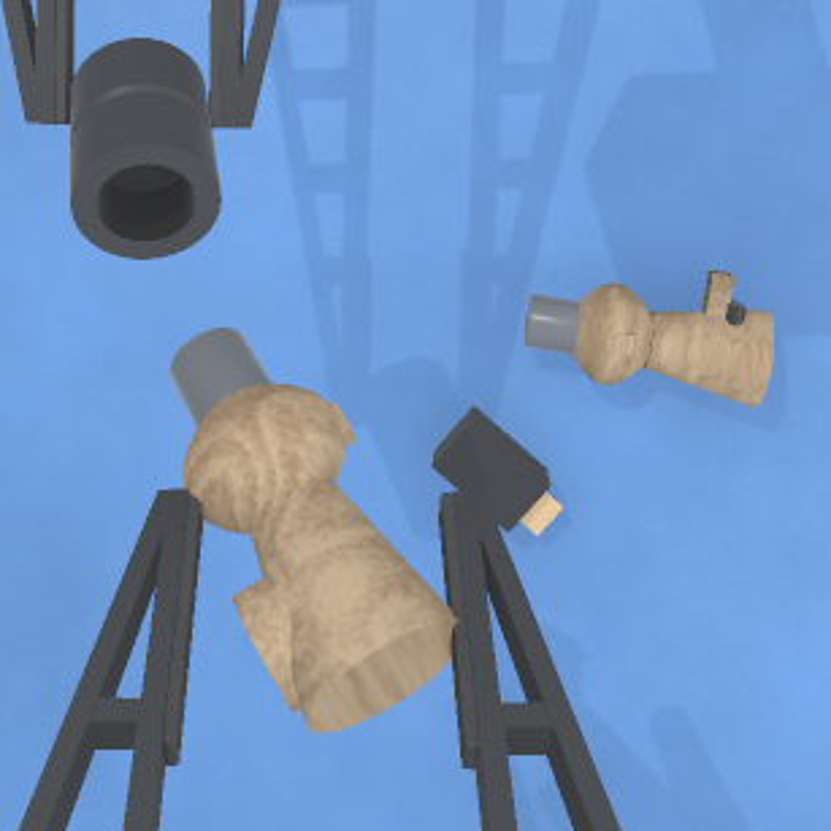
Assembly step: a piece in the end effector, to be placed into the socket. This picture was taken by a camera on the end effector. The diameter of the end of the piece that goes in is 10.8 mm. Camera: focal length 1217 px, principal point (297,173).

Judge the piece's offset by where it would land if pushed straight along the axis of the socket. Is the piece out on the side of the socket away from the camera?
Yes
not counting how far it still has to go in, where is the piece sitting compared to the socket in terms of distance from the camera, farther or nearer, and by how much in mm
farther, 24 mm
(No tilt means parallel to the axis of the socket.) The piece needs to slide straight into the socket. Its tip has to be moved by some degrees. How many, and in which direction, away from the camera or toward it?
8 degrees, away from the camera.
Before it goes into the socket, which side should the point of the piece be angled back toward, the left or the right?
It should be angled back toward the right.
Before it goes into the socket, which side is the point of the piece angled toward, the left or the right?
It's angled toward the left.
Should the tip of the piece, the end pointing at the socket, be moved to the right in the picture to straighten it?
Yes
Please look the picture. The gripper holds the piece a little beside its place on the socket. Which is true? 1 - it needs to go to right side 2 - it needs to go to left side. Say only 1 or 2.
2
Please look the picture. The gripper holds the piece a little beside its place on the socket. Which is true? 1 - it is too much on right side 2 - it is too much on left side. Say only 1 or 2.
1
